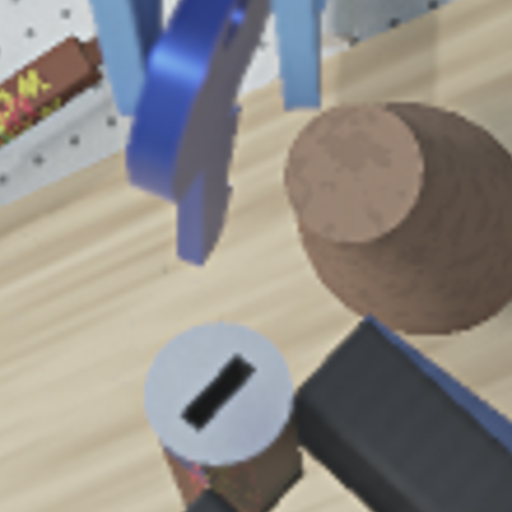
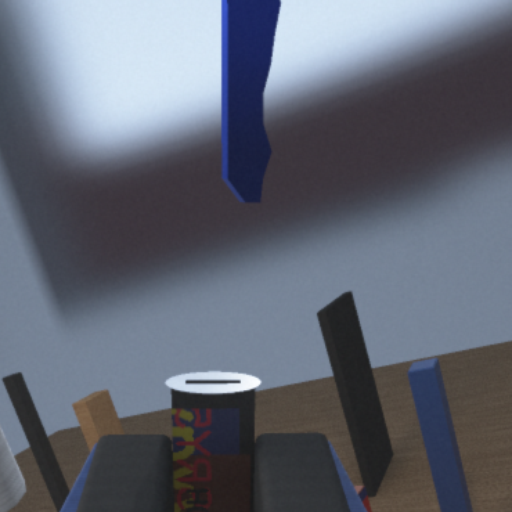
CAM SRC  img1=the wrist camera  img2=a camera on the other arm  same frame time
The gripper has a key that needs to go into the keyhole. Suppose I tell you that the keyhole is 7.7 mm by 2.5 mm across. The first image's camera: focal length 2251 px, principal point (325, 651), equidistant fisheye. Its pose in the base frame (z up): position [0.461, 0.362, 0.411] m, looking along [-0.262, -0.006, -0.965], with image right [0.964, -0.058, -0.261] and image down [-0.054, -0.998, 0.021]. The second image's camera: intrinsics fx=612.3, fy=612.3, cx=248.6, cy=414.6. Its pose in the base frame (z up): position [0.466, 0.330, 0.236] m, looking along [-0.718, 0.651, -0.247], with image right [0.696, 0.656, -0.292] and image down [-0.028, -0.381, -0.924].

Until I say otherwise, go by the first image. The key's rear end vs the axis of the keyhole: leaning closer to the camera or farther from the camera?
Closer

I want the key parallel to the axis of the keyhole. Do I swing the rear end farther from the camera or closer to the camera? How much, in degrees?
6° farther

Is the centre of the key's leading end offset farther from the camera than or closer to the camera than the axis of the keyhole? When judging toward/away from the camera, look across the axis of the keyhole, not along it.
Farther

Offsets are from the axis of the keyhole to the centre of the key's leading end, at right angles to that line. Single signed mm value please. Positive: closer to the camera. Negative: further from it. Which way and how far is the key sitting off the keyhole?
-5.5

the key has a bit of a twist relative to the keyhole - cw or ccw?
ccw

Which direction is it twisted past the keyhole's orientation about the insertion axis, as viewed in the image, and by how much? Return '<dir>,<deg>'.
counterclockwise,19

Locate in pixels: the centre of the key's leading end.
(207, 232)

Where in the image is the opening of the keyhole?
(218, 392)

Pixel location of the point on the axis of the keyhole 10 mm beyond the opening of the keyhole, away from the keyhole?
(208, 358)

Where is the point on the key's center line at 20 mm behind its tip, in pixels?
(209, 154)

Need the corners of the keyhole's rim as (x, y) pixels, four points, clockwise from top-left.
(237, 353), (257, 370), (199, 433), (178, 415)

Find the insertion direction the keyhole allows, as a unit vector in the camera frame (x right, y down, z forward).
[0.04, 0.18, 0.98]

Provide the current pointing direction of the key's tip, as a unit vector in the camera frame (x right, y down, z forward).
[-0.06, 0.10, 0.99]

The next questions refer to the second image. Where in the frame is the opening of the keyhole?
(213, 382)

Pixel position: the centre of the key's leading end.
(250, 202)

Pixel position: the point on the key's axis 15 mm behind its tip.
(251, 75)

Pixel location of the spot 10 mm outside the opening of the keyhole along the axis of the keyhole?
(212, 310)

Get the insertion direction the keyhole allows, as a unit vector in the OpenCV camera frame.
[-0.01, 0.96, 0.28]

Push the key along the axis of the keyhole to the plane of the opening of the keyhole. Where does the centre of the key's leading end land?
(248, 376)

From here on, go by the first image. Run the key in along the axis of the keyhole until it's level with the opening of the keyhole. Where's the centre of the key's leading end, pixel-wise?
(231, 329)

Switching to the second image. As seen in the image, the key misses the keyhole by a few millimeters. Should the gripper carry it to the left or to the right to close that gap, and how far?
To the left, 5.1 mm

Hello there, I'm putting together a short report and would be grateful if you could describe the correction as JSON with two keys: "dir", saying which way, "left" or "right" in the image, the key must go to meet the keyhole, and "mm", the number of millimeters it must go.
{"dir": "left", "mm": 5.1}
